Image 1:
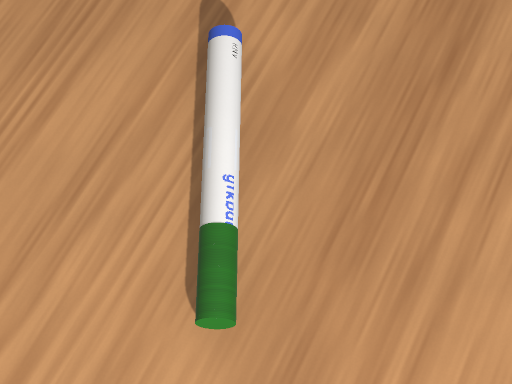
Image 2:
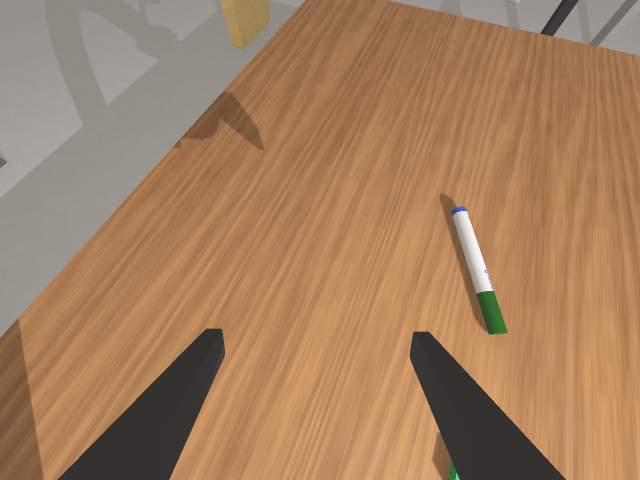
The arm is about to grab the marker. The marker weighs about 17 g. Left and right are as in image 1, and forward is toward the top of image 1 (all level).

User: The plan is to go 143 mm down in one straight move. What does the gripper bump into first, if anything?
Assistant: The table
